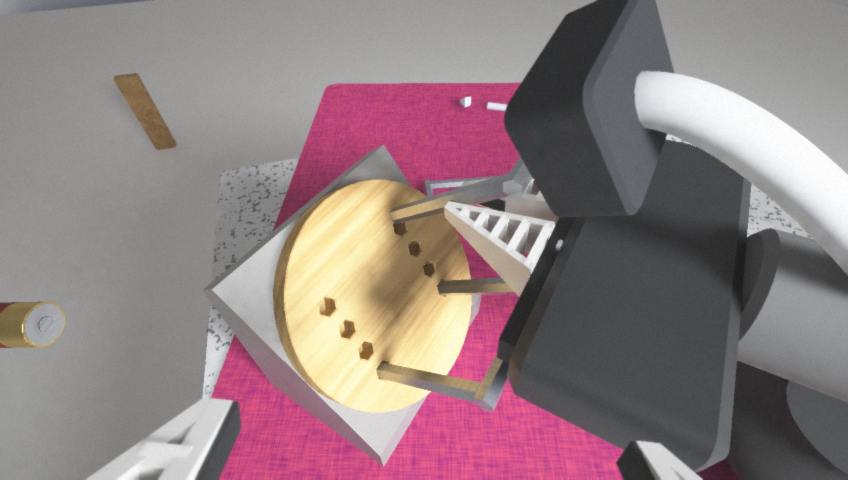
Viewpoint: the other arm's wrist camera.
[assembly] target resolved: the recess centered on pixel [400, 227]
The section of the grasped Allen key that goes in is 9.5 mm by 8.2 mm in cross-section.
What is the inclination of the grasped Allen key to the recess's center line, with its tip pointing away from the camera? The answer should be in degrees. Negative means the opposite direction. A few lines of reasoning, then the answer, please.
Tip at (395, 215)
50 mm back along its center line: (459, 198)
If it were straight, that would be at (458, 199)
The difference has a component of 0.9 px further from the camera
At about 1.39 px/mm, that's 0.9 / 1.39 = 0.6 mm
Its tail end leans asin(0.6 / 50) = 1° that way, so its tip points nearer to the camera
Answer: -1

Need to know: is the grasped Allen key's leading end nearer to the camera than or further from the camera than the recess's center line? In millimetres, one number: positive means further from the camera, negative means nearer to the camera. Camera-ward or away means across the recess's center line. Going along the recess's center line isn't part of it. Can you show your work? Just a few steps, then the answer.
Tip at (395, 215), recess at (400, 227)
Gap along the axis ≈ 1.9 mm
Pushed straight in, it lands at (393, 216)
Its miss has a component of 4.4 px nearer to the camera
Scale that way ≈ 1.34 px/mm
Offset = 4.4 / 1.34 = 3.3 mm
Answer: -3.3
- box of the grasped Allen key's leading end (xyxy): [389, 209, 400, 222]
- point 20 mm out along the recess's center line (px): (423, 222)
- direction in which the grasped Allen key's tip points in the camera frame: [-0.67, 0.12, 0.74]
